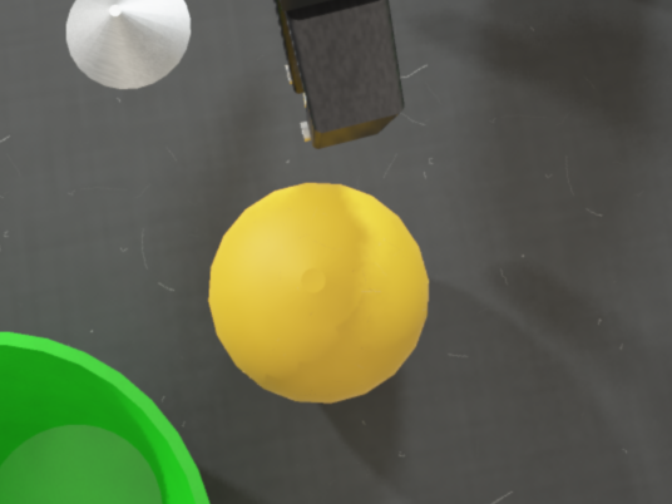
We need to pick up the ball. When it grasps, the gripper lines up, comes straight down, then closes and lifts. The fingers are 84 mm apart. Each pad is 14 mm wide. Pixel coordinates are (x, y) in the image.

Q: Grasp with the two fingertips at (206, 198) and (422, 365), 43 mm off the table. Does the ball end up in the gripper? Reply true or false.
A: true
